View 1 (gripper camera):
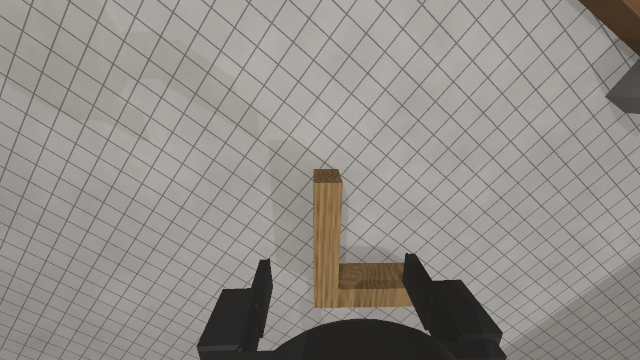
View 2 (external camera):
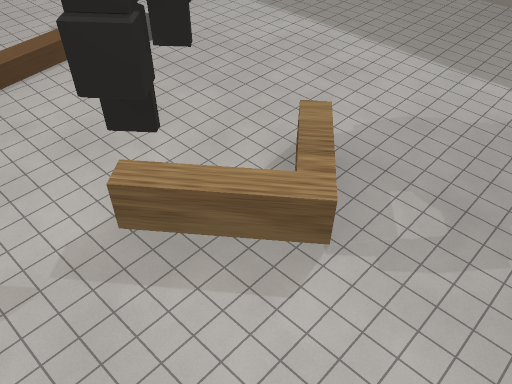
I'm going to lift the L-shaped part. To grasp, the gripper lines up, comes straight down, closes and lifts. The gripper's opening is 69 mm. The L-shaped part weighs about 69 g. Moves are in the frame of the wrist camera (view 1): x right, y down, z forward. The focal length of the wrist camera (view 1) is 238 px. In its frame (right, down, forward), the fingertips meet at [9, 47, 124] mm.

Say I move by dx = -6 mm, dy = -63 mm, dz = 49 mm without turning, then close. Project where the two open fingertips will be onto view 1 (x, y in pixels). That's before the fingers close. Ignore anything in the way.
[276, 159] and [371, 156]

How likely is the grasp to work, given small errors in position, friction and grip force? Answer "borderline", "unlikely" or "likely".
unlikely

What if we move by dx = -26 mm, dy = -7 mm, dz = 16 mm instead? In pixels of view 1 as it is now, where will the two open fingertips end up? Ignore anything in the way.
[233, 249] and [350, 244]

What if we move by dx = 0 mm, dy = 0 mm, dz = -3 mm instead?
[270, 274] and [405, 269]

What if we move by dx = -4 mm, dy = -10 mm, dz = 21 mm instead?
[271, 242] and [384, 238]

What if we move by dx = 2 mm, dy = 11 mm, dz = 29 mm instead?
[283, 272] and [390, 267]
